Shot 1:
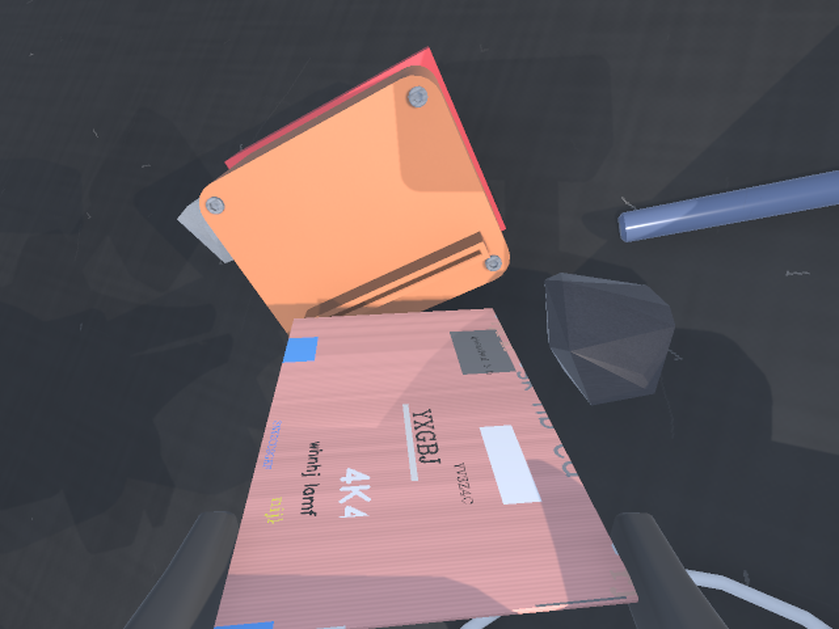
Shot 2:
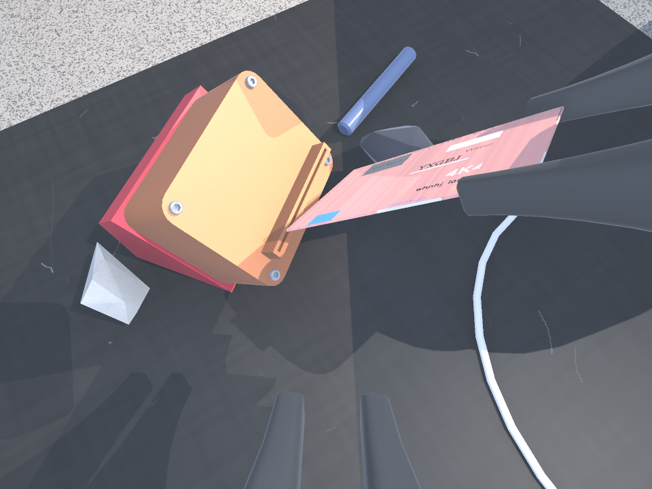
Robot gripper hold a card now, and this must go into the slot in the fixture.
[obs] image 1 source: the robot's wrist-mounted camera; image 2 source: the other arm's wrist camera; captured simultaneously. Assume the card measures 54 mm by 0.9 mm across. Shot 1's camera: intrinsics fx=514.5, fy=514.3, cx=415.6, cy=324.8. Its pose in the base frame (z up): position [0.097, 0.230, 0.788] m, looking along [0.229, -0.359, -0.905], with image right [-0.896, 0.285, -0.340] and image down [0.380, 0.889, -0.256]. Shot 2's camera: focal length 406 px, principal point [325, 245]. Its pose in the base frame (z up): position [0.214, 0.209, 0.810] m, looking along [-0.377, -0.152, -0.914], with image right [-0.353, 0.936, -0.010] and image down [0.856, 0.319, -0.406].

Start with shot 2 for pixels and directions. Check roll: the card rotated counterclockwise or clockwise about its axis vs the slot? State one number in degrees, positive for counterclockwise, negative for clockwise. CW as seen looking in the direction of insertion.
-26
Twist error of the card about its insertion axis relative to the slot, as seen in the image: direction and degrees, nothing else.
clockwise 26°
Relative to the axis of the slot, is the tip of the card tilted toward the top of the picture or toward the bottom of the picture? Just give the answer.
Down
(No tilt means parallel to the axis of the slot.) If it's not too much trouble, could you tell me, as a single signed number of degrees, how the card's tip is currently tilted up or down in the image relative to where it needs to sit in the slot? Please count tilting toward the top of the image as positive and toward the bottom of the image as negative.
-4°
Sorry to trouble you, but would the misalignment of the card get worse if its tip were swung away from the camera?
No
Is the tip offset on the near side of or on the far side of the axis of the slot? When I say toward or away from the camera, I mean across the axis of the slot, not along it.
Far side
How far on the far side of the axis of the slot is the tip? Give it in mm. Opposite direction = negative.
1.6
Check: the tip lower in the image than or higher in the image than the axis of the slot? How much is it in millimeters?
1.5 mm lower
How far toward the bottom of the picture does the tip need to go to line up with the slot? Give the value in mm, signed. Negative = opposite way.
-1.5
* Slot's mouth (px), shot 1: [392, 291]
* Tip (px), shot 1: [394, 314]
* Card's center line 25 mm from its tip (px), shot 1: [400, 363]
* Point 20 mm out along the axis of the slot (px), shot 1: [389, 326]
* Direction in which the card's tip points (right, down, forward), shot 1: [-0.09, -0.46, 0.88]
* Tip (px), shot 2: [323, 197]
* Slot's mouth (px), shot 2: [304, 197]
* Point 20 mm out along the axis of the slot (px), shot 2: [337, 191]
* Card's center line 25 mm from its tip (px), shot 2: [372, 184]
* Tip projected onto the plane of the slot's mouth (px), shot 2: [307, 200]
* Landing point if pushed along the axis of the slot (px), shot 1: [396, 297]
